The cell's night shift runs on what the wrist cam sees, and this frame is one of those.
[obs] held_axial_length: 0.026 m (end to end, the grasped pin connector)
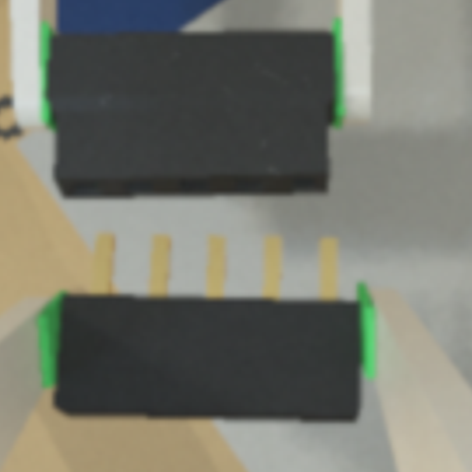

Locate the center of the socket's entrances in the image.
[194, 186]
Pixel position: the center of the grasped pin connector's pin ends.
[217, 237]
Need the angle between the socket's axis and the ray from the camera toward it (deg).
66.1
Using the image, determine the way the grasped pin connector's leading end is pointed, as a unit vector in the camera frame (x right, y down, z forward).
[0.02, -0.96, 0.26]
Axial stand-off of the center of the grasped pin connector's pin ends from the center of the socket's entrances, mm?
8 mm
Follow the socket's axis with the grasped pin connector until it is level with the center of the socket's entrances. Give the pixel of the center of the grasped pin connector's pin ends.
[217, 185]
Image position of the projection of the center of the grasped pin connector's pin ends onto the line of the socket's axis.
[194, 238]
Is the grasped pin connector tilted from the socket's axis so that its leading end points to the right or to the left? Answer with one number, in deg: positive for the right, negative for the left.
2.7
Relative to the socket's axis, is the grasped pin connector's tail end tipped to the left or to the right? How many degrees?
2.7° left
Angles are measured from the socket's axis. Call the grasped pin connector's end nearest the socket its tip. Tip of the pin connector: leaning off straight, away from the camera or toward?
Toward
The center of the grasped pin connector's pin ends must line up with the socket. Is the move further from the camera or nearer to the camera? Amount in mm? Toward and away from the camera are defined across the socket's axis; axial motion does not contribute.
1 mm further
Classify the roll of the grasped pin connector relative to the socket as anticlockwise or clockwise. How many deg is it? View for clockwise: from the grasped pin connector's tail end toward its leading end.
0.0°
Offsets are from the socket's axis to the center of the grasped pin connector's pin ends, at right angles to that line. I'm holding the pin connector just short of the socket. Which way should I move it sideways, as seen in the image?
Left.
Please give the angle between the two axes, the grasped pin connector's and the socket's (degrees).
5.2
